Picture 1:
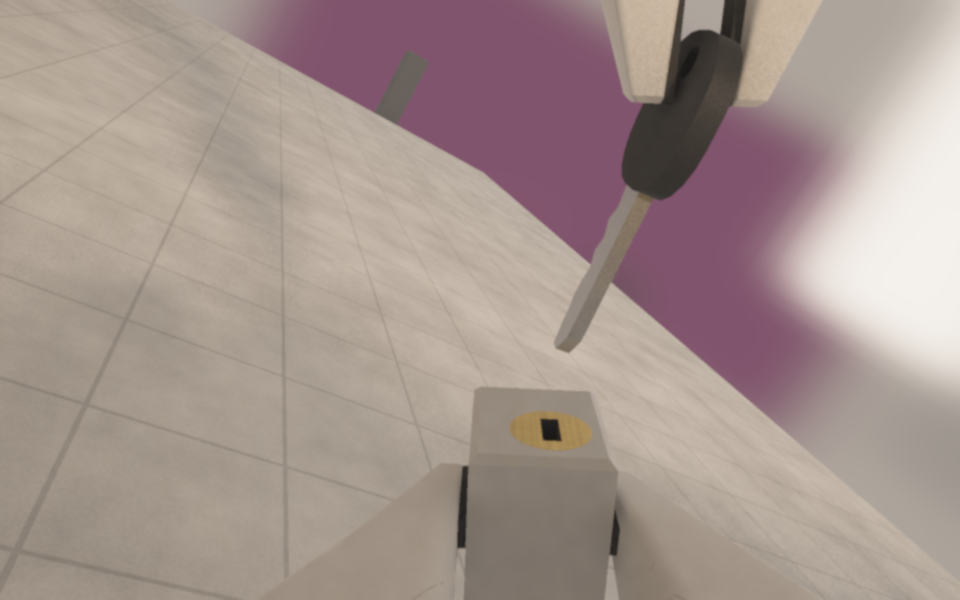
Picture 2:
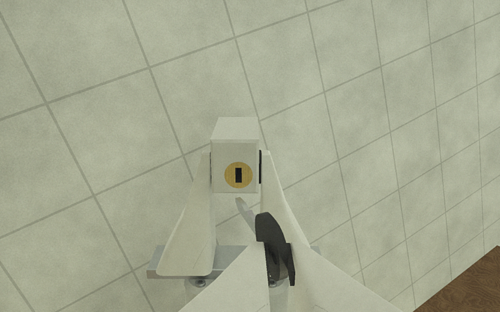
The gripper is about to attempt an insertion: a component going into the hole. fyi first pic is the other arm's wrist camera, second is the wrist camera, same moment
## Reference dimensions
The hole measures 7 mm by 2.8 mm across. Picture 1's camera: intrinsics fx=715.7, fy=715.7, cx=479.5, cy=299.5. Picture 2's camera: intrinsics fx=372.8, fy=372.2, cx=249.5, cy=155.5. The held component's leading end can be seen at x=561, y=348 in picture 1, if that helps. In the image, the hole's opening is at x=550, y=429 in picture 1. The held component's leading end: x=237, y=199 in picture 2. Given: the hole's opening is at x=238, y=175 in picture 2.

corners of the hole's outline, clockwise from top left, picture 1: x=539, y=418, x=558, y=419, x=562, y=441, x=542, y=440
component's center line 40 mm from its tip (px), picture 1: x=702, y=62
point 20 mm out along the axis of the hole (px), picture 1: x=560, y=301
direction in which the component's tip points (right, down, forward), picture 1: [-0.38, 0.87, 0.32]
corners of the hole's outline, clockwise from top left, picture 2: x=235, y=167, x=241, y=167, x=241, y=182, x=235, y=182
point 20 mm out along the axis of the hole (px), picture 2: x=236, y=194
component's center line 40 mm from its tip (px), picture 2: x=279, y=257
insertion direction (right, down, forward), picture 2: [0.00, -0.32, 0.95]
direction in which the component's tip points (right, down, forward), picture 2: [-0.34, -0.34, 0.88]
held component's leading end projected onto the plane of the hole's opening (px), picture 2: x=238, y=185
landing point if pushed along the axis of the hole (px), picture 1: x=553, y=444
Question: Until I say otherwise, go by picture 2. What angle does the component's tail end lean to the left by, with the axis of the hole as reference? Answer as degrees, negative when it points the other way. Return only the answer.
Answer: -21
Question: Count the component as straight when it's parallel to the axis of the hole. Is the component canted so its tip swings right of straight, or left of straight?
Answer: Left
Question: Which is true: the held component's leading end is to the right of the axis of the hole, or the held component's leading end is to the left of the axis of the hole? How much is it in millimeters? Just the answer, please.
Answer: right, 0.5 mm
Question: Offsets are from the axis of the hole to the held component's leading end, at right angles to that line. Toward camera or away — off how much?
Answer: 4.5 mm away from the camera.
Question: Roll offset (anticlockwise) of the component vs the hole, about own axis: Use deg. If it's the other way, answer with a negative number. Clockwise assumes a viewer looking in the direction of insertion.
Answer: +5
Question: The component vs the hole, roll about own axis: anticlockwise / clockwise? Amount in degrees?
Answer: anticlockwise, 5°
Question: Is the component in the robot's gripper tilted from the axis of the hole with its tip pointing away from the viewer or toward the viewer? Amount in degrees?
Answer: toward, 1°
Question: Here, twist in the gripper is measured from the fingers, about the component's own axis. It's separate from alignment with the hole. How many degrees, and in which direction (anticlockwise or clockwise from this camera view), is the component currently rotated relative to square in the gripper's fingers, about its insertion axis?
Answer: 5°, anticlockwise
